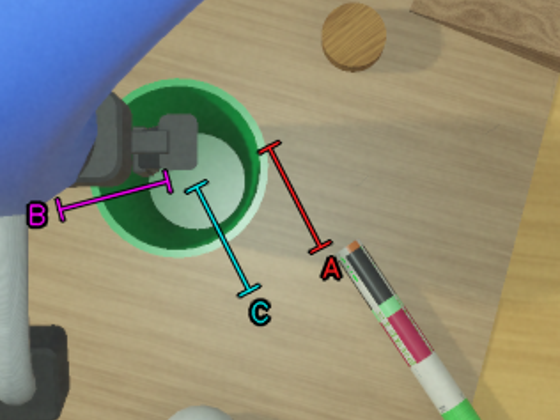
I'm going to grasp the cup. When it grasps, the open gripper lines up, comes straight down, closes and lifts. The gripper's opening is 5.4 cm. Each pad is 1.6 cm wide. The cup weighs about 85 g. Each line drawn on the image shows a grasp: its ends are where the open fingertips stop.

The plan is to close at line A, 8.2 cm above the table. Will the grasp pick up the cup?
No.
